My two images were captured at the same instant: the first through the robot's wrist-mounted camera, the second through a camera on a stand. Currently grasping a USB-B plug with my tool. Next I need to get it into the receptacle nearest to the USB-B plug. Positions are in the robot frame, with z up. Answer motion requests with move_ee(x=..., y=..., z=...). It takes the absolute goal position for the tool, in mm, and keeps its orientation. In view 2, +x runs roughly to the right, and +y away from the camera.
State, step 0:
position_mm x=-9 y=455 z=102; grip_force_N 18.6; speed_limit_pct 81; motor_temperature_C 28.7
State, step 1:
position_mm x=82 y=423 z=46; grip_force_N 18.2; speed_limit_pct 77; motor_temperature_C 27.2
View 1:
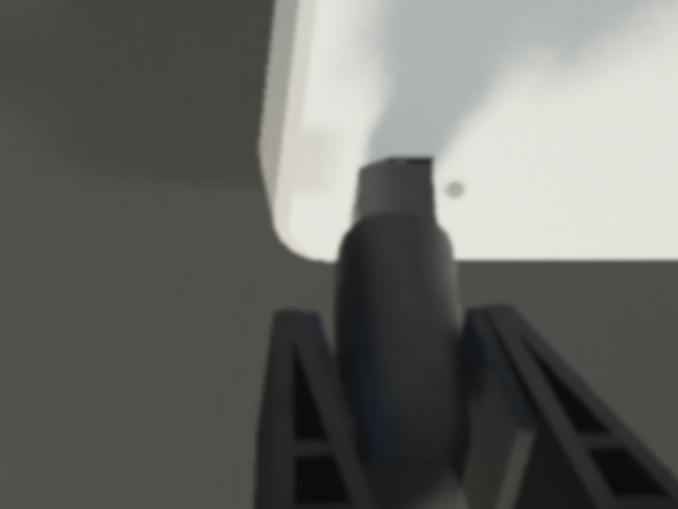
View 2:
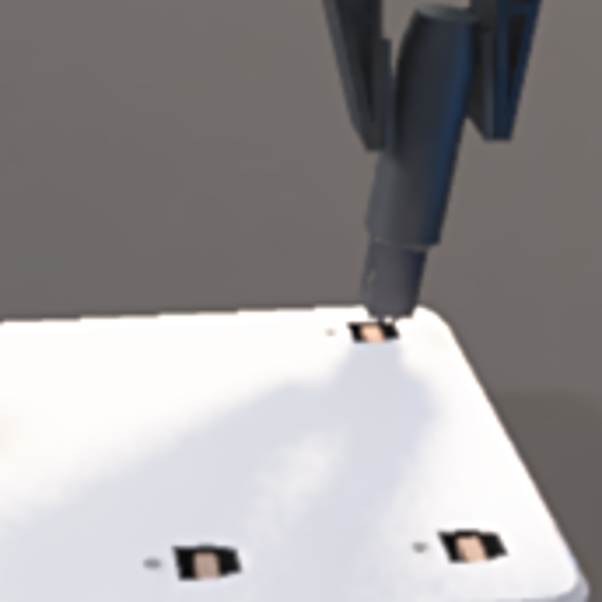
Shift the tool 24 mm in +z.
move_ee(x=82, y=423, z=70)
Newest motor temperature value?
27.2 C
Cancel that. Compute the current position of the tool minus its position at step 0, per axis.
x=91 y=-32 z=-56
